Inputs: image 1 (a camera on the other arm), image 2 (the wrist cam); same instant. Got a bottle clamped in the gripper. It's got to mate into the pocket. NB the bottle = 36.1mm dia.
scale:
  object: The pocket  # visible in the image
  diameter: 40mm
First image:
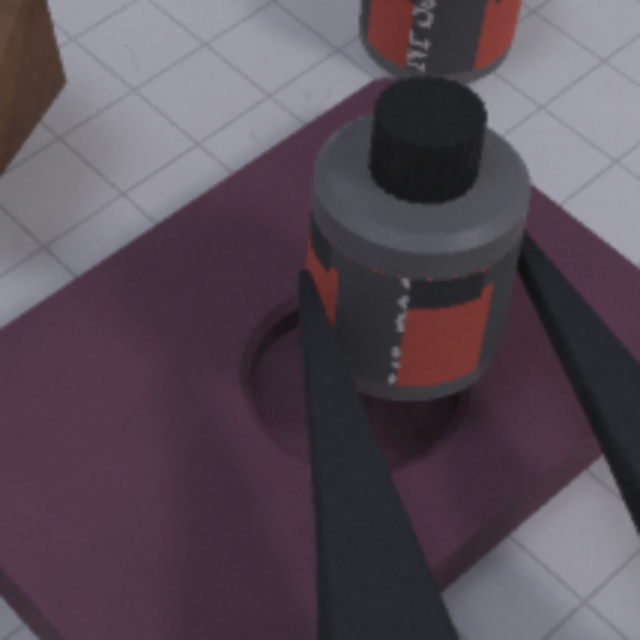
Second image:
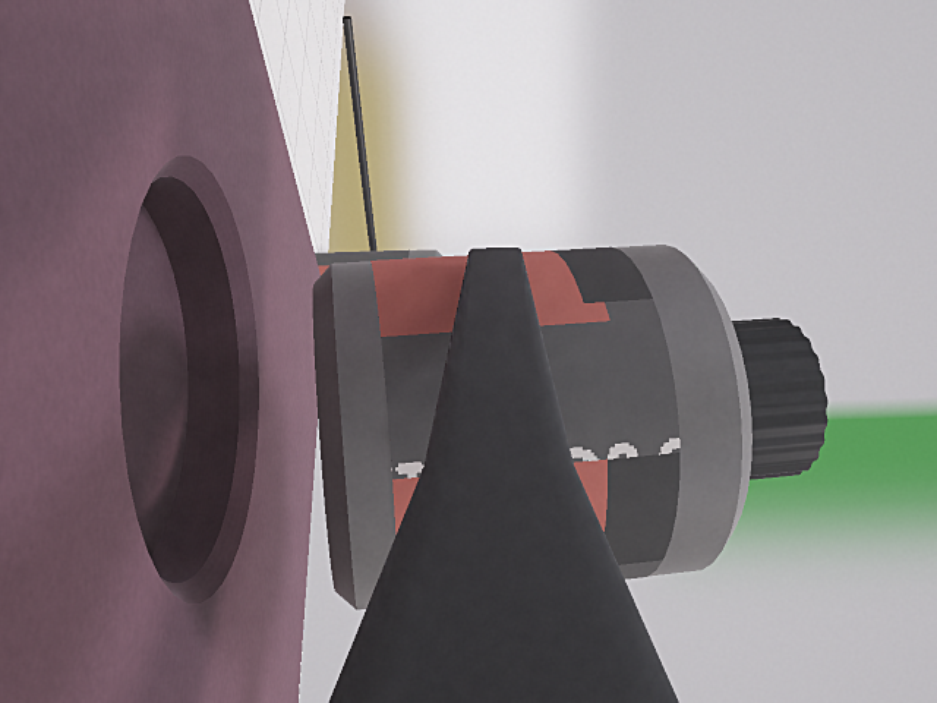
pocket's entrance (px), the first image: (355, 375)
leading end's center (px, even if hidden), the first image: (400, 334)
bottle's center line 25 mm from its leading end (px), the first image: (414, 234)
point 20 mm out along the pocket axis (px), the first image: (364, 313)
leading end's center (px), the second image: (325, 435)
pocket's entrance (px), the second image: (207, 377)
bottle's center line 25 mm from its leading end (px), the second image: (555, 415)
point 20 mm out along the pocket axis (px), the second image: (404, 371)
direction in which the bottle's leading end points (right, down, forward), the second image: [-0.99, 0.07, -0.14]
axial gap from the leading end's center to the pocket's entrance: 11 mm
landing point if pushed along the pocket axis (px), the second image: (219, 438)
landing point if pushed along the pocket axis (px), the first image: (394, 367)
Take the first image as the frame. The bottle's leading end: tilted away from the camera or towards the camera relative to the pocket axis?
towards
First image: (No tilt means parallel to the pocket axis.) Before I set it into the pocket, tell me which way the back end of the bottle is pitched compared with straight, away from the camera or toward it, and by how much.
Away from the camera by 8°
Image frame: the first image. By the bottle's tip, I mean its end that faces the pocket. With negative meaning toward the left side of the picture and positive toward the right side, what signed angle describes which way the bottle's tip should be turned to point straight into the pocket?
-2°
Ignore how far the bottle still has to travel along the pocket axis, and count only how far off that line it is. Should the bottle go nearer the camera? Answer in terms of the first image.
Yes
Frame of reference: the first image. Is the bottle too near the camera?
No
